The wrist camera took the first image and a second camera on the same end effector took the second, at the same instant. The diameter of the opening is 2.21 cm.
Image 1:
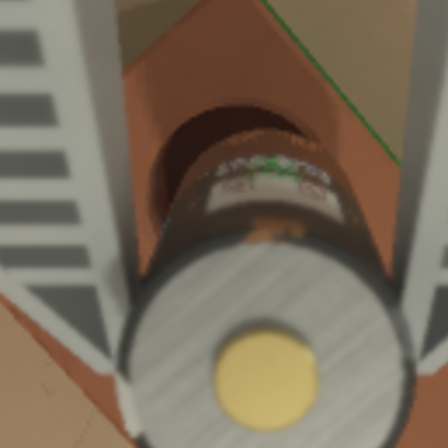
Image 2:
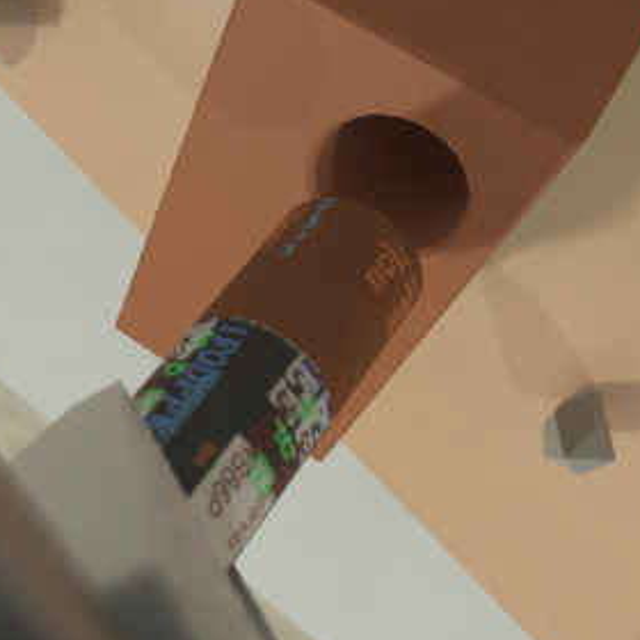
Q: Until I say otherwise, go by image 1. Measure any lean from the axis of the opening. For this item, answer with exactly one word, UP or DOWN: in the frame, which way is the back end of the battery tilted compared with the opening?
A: DOWN
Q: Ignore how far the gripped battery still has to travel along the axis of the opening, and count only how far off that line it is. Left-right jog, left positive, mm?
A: 3 mm
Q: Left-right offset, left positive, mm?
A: -3 mm
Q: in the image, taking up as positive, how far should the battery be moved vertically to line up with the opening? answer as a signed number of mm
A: +1 mm
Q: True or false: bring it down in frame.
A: False
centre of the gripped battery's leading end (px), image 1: (265, 222)
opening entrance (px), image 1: (238, 198)
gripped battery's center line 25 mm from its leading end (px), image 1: (265, 262)
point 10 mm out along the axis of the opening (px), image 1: (237, 207)
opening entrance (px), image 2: (385, 189)
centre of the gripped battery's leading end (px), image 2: (348, 261)
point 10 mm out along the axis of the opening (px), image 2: (355, 229)
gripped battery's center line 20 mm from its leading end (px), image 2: (277, 353)
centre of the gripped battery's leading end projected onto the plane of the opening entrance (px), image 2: (385, 210)
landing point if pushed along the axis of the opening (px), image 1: (265, 210)
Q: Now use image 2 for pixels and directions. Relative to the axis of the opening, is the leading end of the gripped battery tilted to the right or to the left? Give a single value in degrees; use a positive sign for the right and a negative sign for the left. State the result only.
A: 1
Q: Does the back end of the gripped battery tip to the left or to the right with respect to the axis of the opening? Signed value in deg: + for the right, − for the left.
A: -1
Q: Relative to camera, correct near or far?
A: Near
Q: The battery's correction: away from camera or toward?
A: Toward the camera.
